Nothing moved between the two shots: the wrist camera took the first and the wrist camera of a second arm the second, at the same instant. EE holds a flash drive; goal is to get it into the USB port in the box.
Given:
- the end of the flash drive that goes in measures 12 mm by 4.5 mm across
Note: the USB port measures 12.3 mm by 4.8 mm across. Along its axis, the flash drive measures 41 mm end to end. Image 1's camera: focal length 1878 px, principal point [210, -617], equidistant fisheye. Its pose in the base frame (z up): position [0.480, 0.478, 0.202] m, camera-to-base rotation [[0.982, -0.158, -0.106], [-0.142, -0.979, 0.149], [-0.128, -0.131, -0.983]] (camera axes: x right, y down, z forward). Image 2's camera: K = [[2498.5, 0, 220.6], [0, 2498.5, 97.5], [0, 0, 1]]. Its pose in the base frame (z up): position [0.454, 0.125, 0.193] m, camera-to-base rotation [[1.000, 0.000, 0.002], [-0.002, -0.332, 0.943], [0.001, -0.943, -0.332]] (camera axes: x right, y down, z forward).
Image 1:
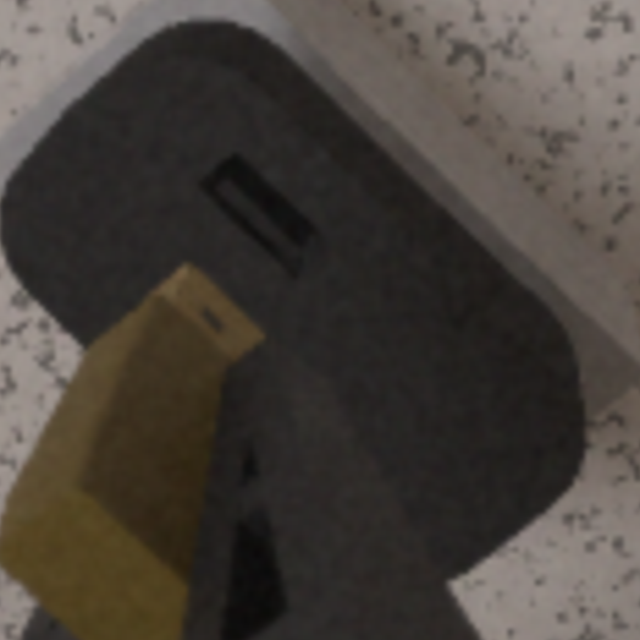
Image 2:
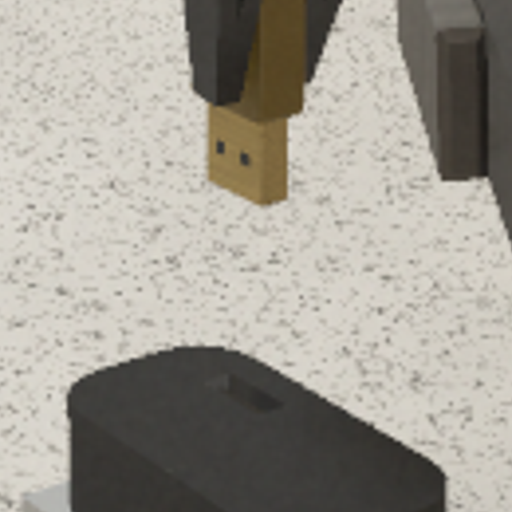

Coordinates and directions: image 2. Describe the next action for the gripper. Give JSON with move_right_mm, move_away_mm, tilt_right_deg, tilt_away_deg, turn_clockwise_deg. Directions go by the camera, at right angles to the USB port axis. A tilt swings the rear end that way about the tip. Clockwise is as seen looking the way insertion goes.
{"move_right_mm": -0.1, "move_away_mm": 0.0, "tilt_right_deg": 0, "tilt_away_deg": 0, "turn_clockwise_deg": 0}
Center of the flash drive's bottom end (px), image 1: [225, 335]
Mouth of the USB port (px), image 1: [265, 215]
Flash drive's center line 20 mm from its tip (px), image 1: [186, 449]
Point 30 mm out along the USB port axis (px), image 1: [223, 340]
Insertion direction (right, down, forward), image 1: [0.13, 0.13, 0.98]
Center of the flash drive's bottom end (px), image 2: [246, 190]
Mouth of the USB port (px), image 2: [244, 393]
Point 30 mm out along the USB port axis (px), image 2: [245, 185]
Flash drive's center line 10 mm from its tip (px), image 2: [246, 118]
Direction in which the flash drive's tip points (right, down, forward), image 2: [0.00, 0.94, 0.33]
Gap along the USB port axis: 29.3 mm
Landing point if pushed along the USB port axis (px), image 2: [245, 393]
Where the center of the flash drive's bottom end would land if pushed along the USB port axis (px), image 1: [266, 215]

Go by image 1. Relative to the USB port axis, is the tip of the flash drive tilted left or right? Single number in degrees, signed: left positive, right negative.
0
